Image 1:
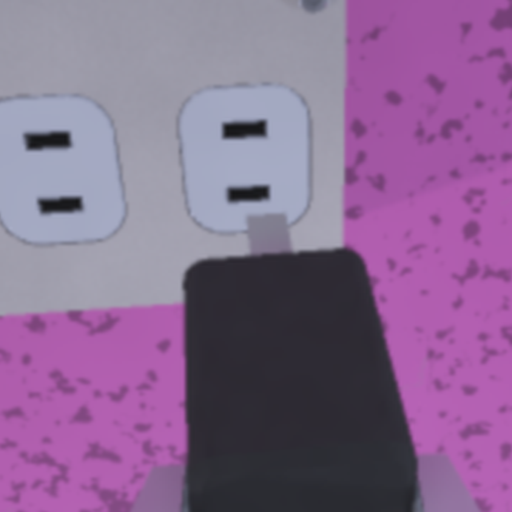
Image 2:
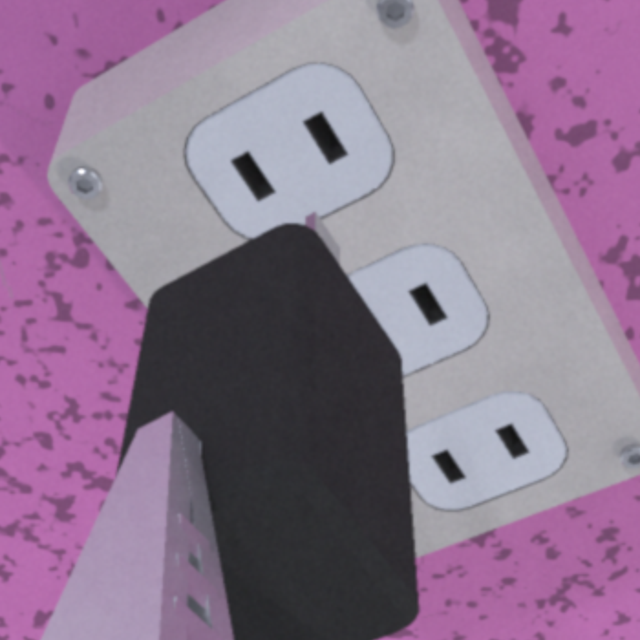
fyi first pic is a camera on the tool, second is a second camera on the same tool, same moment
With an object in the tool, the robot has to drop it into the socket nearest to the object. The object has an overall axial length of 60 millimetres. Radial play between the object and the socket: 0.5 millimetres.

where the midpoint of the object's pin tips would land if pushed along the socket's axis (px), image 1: (256, 165)

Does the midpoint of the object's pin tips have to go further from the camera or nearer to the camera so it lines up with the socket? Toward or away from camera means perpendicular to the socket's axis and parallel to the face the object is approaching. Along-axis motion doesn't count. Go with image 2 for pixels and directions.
further

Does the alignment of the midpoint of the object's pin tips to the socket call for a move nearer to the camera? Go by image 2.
no
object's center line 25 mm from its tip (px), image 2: (275, 367)
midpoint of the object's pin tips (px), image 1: (268, 251)

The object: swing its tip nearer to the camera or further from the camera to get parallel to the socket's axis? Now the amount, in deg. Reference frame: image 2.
0°
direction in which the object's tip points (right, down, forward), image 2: [0.03, -0.68, 0.73]
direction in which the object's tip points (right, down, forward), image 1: [-0.11, -0.67, 0.74]
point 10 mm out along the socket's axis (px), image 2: (287, 191)

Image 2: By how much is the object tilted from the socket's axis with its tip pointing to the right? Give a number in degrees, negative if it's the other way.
0
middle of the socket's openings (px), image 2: (289, 157)
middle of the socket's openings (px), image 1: (246, 162)
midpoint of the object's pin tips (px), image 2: (281, 252)
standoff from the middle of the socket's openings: 2.91 cm
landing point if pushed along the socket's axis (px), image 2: (287, 146)
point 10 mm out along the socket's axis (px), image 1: (250, 189)
